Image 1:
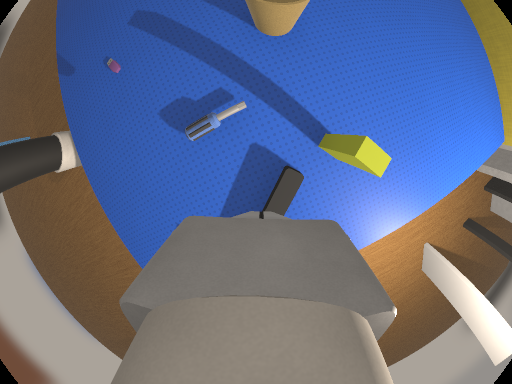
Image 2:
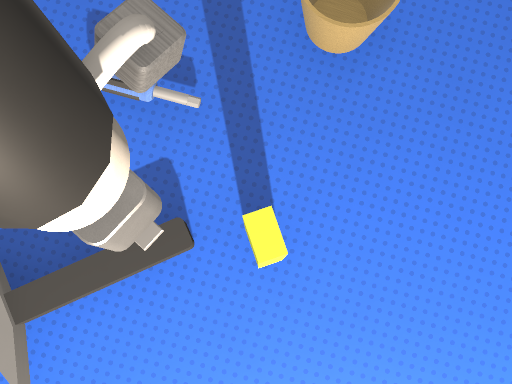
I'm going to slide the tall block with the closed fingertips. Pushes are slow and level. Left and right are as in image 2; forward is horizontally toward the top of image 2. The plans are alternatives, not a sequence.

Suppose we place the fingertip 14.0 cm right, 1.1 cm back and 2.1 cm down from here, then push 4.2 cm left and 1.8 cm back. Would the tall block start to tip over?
Yes

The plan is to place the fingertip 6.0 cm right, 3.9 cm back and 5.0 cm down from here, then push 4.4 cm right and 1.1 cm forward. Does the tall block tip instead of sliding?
Yes
